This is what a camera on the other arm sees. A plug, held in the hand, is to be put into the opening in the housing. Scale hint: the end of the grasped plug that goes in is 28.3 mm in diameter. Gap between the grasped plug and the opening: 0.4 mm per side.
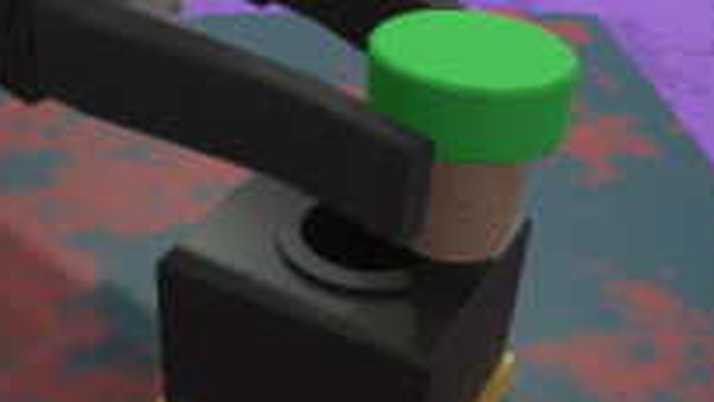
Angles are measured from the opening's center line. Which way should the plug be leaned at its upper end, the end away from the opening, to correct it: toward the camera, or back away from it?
Toward the camera
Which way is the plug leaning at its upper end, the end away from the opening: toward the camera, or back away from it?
Back away from it
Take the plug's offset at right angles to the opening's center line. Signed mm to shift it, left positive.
17.4 mm
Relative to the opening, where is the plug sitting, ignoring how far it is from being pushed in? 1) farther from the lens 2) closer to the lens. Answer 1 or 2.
2
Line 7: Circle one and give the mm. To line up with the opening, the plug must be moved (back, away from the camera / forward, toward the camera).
Back, away from the camera, 2.9 mm
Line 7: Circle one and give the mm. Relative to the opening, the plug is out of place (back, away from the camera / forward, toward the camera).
Forward, toward the camera, 2.9 mm
